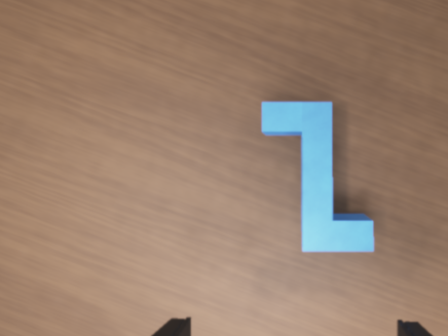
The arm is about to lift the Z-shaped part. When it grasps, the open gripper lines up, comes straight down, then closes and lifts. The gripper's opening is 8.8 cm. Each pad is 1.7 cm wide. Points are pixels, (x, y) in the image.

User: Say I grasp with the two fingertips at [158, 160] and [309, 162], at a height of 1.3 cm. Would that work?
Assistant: No
